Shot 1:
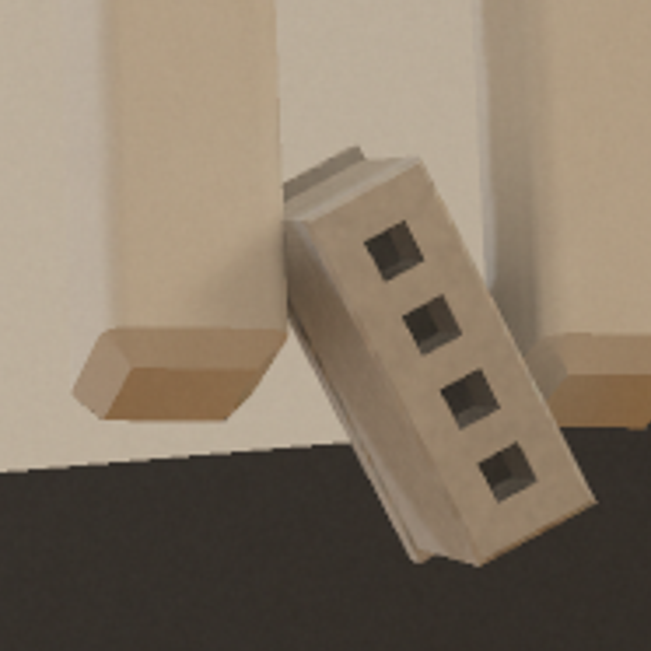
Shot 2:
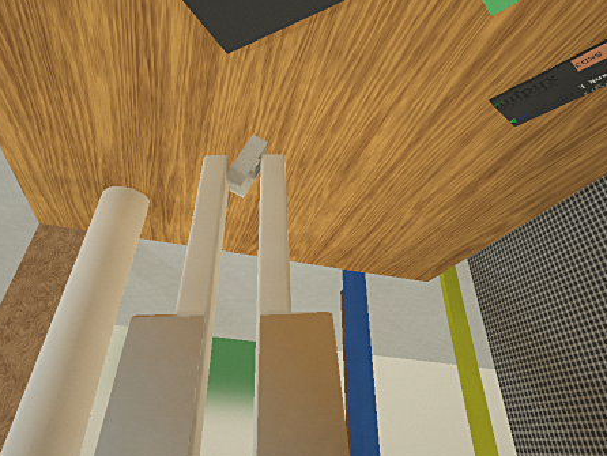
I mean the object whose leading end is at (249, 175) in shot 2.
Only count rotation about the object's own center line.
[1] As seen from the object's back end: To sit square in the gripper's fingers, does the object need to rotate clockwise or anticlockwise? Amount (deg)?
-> anticlockwise, 29.4°
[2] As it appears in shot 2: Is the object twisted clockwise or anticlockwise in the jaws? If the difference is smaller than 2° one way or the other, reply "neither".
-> clockwise
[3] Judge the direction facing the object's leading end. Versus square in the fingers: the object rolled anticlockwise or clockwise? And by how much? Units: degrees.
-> anticlockwise, 29.4°
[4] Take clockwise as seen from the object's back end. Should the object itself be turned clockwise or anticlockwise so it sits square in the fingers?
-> anticlockwise
